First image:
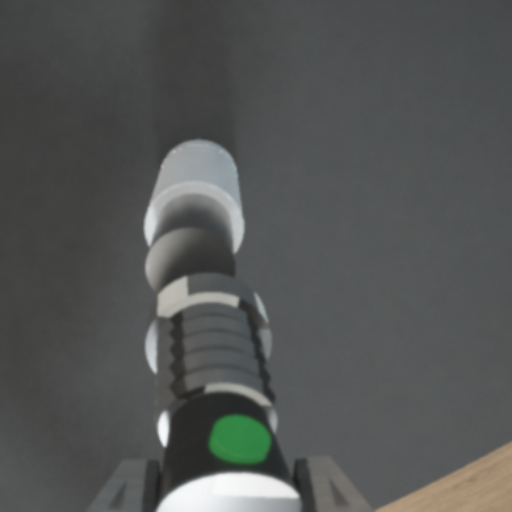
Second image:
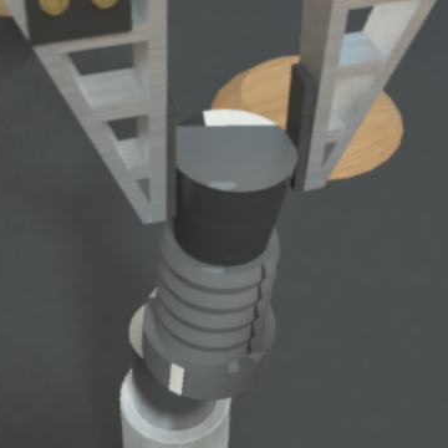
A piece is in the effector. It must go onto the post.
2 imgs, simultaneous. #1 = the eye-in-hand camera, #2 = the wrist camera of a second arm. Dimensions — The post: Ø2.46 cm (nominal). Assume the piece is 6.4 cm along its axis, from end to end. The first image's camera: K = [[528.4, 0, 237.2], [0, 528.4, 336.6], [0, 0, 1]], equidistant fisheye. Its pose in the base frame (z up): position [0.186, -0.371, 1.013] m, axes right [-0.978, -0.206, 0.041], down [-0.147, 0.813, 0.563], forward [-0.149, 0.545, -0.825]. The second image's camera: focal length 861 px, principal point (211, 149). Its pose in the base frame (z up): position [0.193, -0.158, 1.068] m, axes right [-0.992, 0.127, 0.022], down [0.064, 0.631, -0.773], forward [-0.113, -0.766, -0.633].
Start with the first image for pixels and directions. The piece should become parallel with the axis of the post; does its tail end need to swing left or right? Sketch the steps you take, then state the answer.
Leading end at (206, 325)
50 mm back along its center line: (222, 463)
If it were straight, that would be at (205, 462)
The difference has a component of 17.4 px right
At about 5.02 px/mm, that's 17.4 / 5.02 = 3.5 mm
Its tail end leans asin(3.5 / 50) = 4° that way, so its leading end points left
Answer: left
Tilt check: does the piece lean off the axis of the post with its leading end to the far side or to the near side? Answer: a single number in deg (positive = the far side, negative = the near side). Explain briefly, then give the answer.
If it were straight, the piece would be seen about 33° from end-on
It's seen about 34° from end-on
Its tail end leans 34 - 33 = 1° to the far side, so its leading end points to the near side
Answer: -1
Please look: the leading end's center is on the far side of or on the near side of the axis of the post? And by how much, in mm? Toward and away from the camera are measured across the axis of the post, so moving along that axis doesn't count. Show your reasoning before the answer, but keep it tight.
The first image: leading end at (206, 325), post at (190, 269)
The second image: leading end at (205, 346), post at (175, 330)
Let g be the gap along the axis, d the offset away from the first image's camera, and s the offset to the right in the first image
s ≈ 5.0 mm
In the first image it looks 14.8 mm out along the axis: 0.45 g + 0.89 d - 0.03 s = 14.8
In the second image it looks -4.1 mm out along the axis: 0.63 g - 0.76 d + 0.17 s = -4.1
Solving: g = 7.7 mm, d = 12.9 mm
Answer: 12.9 mm to the far side
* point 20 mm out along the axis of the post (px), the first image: (187, 307)
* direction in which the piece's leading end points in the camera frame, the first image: [-0.11, -0.57, 0.81]
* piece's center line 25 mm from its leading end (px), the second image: (215, 278)
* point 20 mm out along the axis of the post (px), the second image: (174, 279)
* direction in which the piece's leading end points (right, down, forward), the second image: [-0.09, 0.78, 0.62]
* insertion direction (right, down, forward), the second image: [-0.02, 0.77, 0.63]
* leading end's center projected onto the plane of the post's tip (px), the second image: (205, 365)
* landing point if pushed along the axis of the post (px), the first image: (206, 310)
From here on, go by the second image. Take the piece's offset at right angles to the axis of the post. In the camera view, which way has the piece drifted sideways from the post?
To the right
